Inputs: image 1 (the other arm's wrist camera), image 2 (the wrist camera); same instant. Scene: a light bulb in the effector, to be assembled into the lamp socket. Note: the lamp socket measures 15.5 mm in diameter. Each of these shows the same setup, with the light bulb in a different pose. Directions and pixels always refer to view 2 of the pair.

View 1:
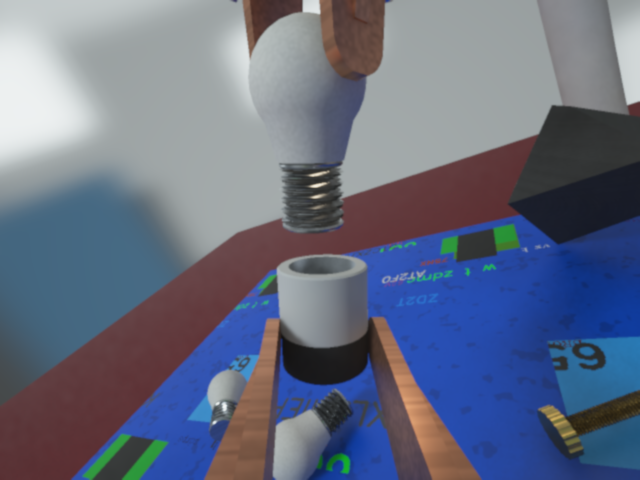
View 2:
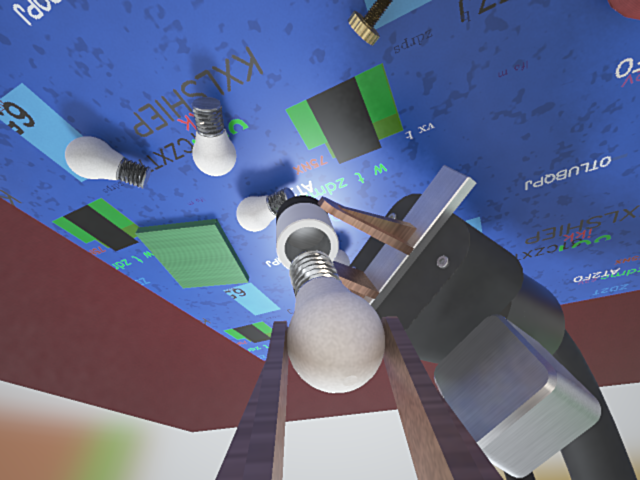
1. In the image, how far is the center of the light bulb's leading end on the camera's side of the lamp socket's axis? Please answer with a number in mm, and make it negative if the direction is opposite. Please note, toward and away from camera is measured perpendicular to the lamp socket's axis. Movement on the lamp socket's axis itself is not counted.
-1.9
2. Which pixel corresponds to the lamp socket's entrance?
[307, 248]

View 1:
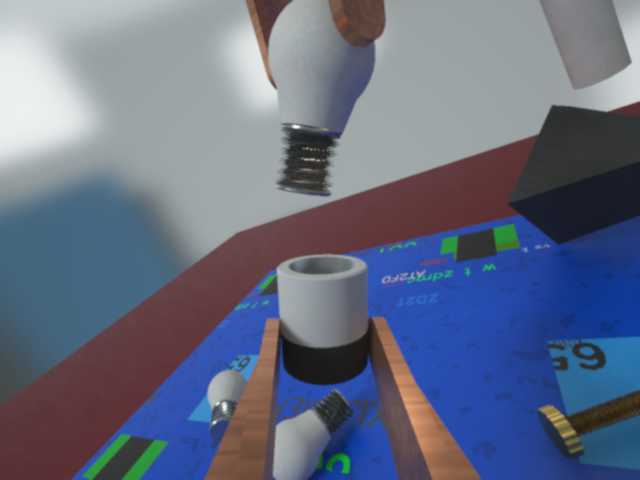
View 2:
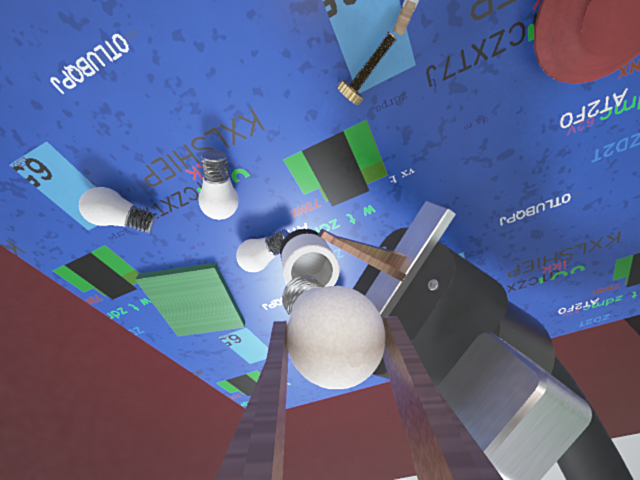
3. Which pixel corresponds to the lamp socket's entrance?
[312, 272]

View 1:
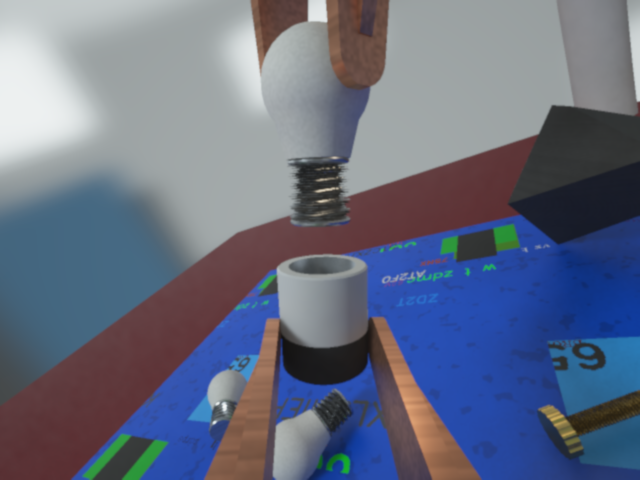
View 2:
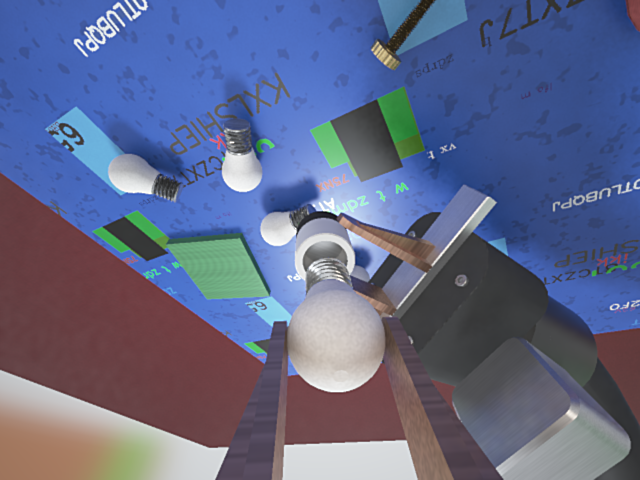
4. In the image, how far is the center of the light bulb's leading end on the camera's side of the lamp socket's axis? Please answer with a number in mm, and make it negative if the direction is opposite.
0.0
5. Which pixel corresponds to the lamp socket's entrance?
[325, 261]
